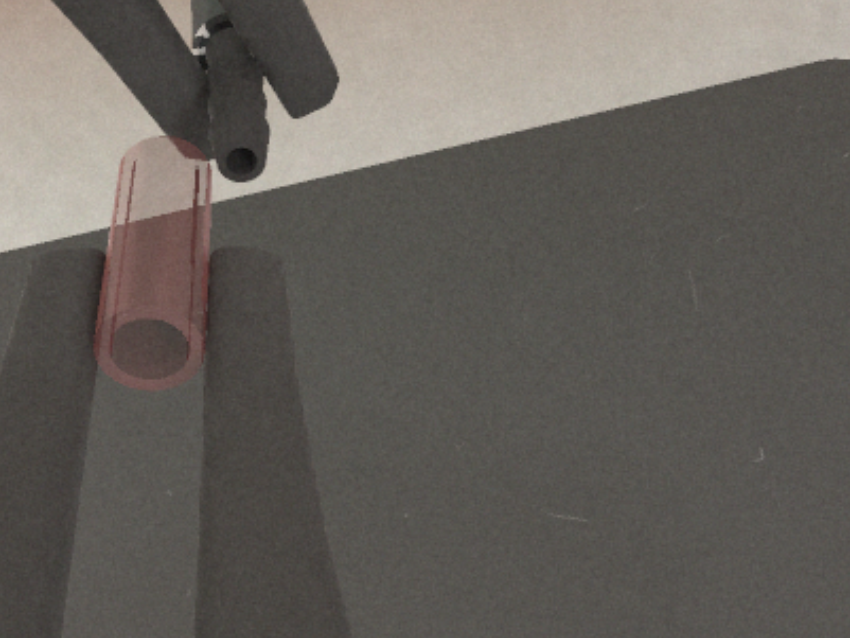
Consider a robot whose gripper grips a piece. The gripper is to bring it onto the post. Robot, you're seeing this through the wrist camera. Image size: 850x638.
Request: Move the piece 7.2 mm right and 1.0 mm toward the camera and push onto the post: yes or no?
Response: No. Swing the piece's back end 2.6 degrees right, pivoting on its leading end. Then make that move, and guide it straight on.
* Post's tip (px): (241, 161)
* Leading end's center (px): (165, 174)
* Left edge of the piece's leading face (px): (118, 174)
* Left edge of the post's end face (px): (216, 162)
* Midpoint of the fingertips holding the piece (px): (159, 266)
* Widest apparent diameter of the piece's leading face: 94 px
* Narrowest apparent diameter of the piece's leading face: 78 px
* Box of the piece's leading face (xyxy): [119, 134, 212, 213]
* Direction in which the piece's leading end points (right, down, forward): [0.00, -0.64, 0.76]
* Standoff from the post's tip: 0.3 mm
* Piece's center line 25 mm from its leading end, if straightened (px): (163, 344)
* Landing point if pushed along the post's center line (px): (165, 172)
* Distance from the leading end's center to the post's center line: 7.3 mm
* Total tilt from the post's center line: 2.6 degrees
